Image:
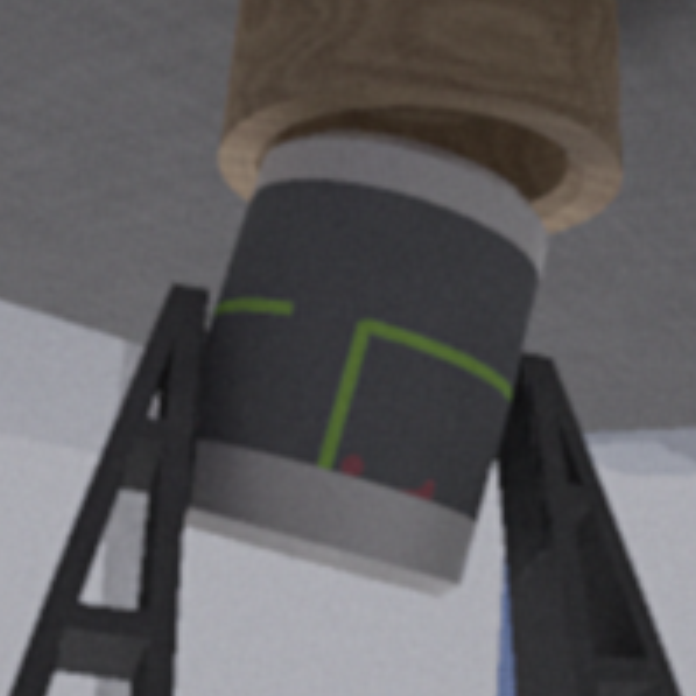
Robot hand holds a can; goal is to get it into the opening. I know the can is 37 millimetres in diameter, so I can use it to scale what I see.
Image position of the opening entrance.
[419, 179]

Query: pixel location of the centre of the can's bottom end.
[407, 194]

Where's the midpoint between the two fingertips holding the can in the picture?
[358, 345]

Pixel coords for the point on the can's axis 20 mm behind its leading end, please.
[364, 344]

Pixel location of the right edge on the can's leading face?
[534, 227]

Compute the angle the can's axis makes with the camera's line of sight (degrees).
69

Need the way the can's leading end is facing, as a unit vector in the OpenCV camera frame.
[0.26, -0.95, 0.19]

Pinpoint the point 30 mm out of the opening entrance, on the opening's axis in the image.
[407, 407]

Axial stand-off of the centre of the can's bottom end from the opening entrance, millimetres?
3.5 mm

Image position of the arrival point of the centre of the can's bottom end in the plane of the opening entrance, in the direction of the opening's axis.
[408, 169]

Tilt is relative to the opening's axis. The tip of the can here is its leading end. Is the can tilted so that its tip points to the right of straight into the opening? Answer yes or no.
yes

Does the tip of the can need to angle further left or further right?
Further left
